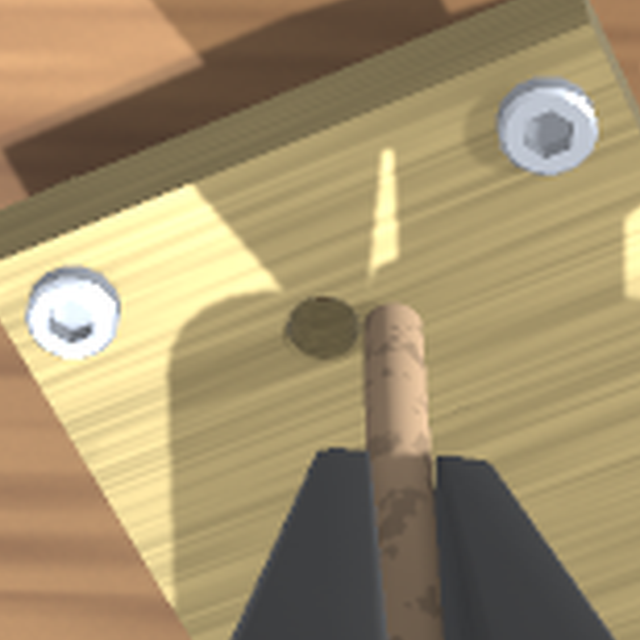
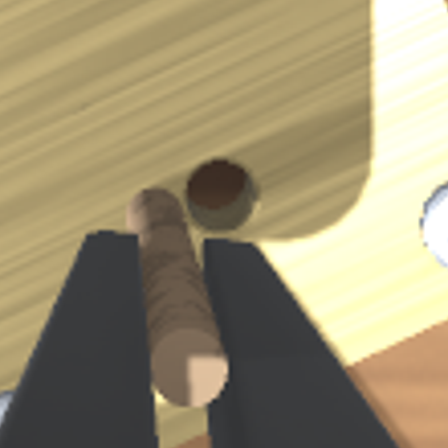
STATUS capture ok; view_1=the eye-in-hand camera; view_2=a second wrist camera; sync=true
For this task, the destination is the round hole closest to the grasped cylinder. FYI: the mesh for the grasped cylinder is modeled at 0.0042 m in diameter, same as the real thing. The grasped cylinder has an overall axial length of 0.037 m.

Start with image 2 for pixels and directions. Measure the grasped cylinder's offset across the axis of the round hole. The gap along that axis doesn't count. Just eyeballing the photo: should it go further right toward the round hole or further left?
It should go further right.
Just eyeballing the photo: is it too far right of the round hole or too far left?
It's too far left.
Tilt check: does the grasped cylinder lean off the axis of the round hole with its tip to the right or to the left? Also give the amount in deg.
0.1 deg right
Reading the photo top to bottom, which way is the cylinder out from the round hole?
Toward the bottom
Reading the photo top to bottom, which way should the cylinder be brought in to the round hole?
Toward the top
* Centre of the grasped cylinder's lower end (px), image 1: [392, 328]
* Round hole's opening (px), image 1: [323, 331]
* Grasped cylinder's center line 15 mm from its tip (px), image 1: [398, 466]
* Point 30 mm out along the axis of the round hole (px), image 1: [319, 633]
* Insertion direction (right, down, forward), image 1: [0.05, -0.36, 0.93]
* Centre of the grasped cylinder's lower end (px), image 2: [154, 216]
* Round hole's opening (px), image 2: [221, 197]
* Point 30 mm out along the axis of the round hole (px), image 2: [264, 310]
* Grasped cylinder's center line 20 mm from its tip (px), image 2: [170, 287]
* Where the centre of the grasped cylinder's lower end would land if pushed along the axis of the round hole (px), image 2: [154, 213]
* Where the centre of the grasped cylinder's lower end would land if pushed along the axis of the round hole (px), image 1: [392, 318]
